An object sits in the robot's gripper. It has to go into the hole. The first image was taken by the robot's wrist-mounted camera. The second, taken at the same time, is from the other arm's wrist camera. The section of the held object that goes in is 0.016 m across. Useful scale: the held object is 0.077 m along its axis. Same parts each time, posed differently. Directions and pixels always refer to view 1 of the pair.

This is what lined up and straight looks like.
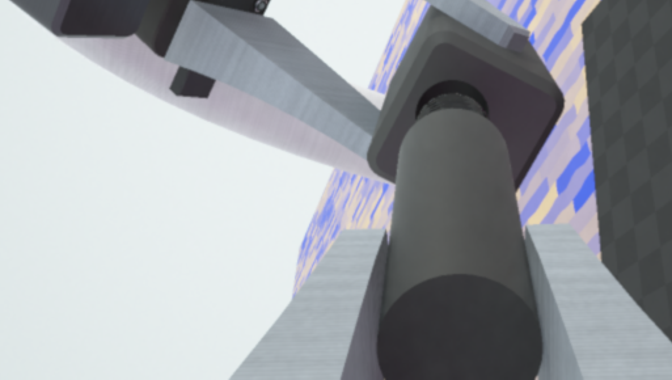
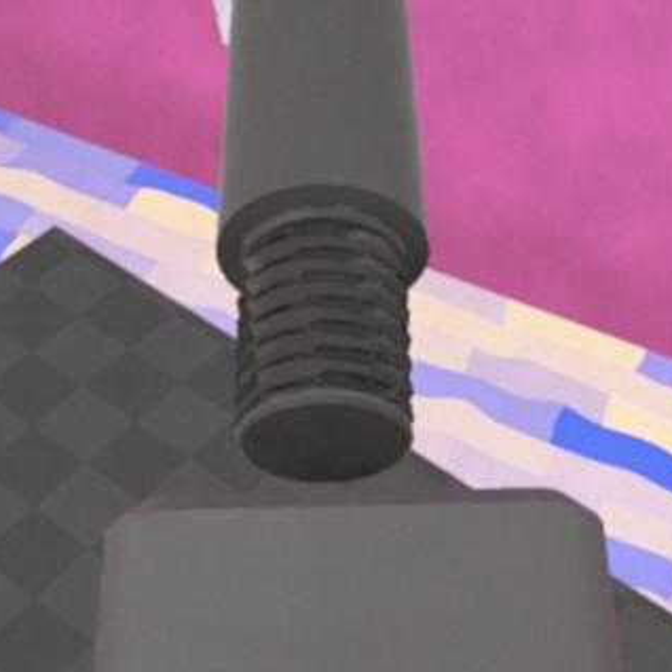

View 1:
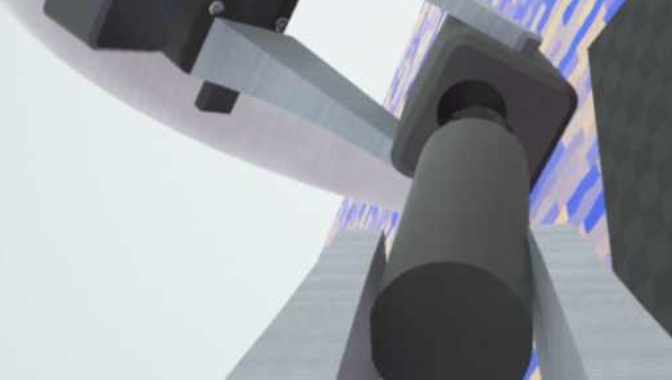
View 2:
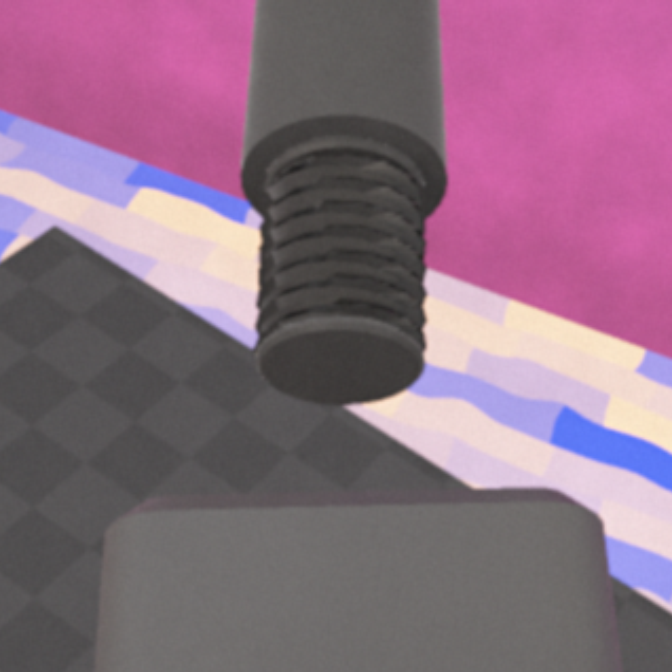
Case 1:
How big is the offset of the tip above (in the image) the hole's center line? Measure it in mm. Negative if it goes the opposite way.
-2

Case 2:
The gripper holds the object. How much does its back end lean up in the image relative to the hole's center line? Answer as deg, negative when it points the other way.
0
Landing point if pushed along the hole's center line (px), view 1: (474, 122)

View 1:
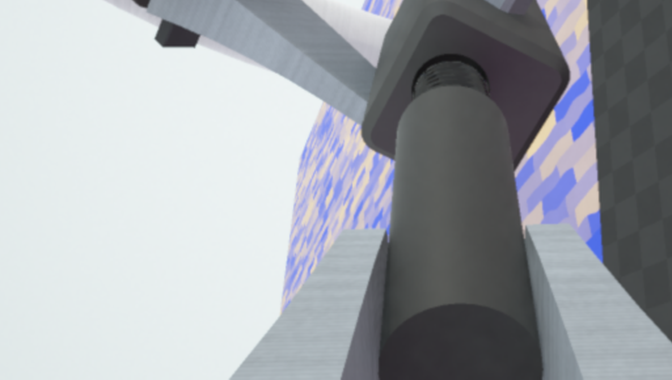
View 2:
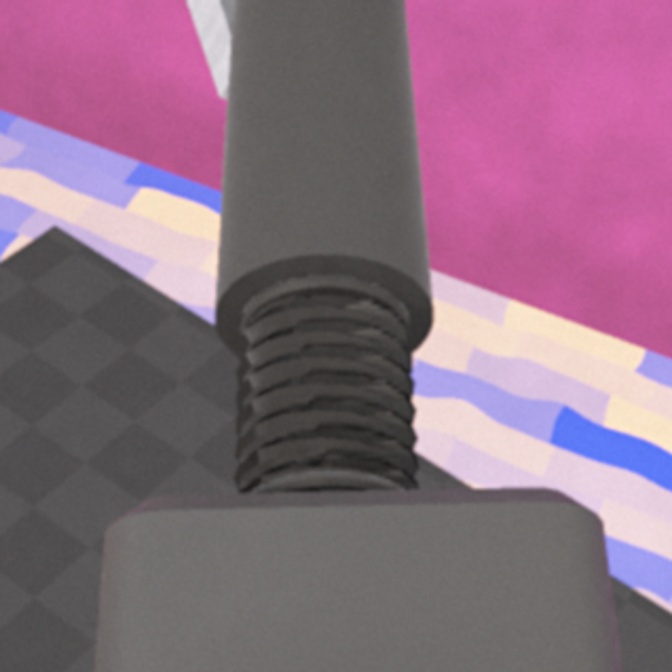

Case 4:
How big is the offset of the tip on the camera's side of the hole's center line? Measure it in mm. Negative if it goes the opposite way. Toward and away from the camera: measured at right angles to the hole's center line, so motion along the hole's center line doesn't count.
0

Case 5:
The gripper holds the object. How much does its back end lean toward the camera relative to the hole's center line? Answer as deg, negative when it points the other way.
0
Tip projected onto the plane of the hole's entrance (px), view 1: (451, 91)

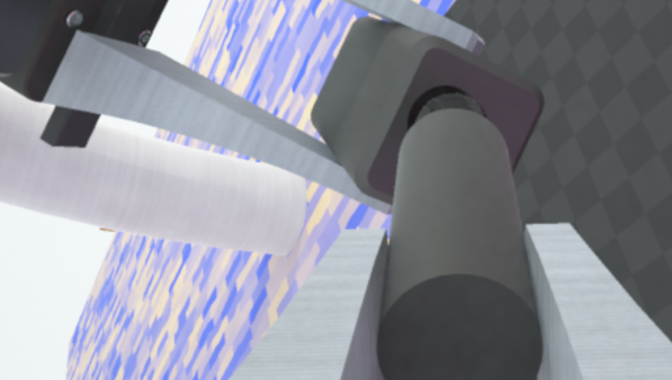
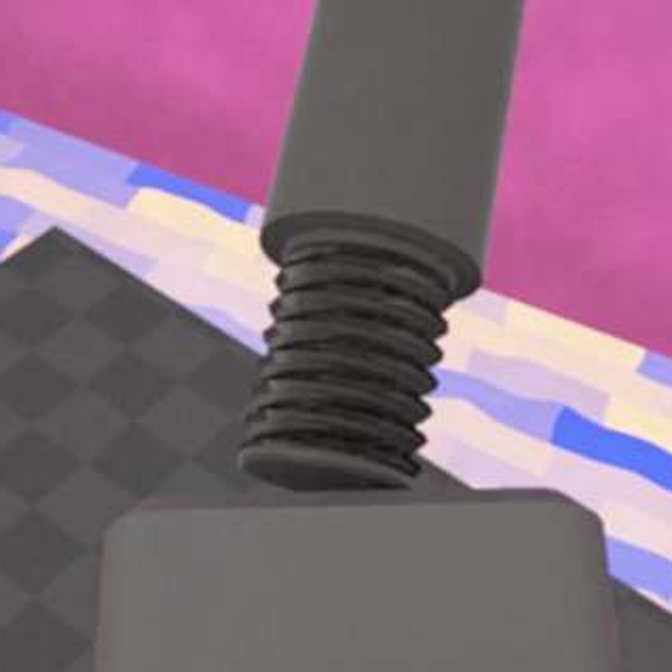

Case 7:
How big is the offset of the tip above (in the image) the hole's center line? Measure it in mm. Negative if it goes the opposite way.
0

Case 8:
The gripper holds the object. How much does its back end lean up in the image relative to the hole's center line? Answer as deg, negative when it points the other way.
-4
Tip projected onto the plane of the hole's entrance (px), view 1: (443, 122)

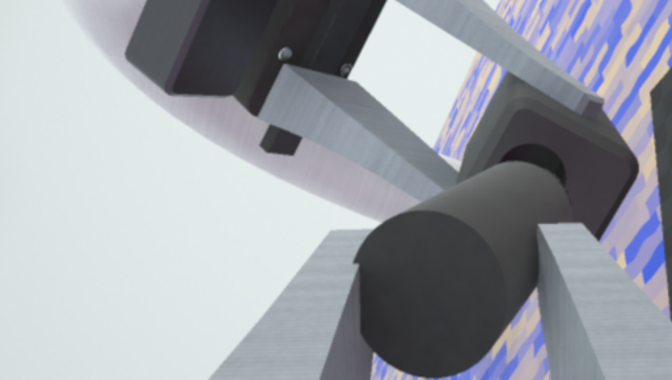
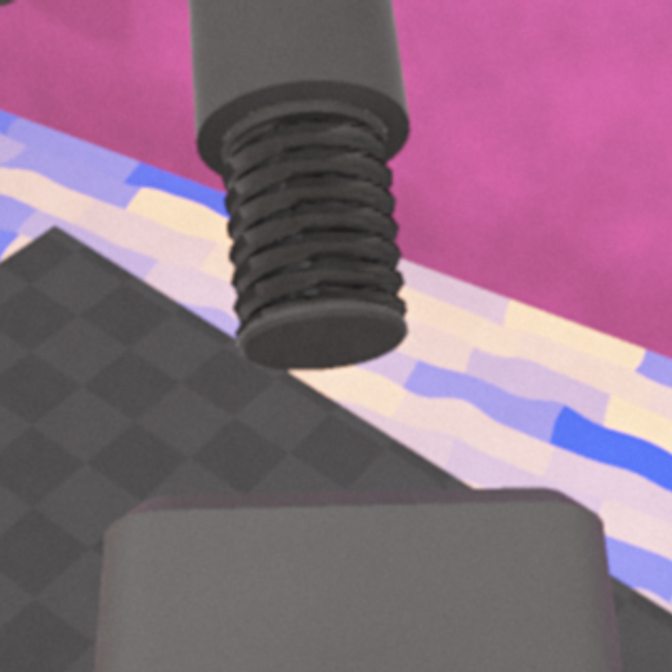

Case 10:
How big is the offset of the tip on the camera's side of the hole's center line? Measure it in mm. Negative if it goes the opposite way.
0

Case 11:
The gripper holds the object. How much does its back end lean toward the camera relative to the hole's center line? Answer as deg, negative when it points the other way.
12
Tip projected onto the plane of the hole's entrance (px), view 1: (530, 177)

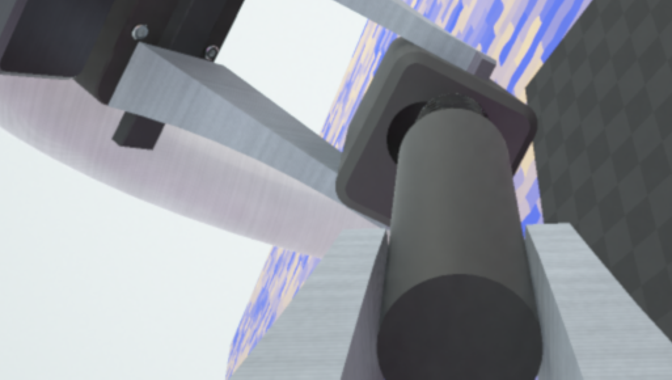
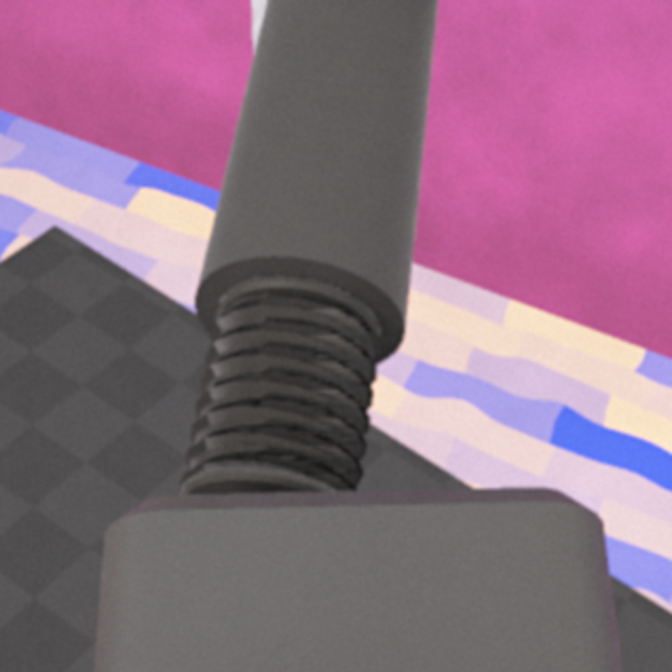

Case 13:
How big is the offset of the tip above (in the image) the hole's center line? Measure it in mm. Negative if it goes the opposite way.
3

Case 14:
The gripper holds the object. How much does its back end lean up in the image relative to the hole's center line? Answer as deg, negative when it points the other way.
-7
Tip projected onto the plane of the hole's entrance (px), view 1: (450, 124)
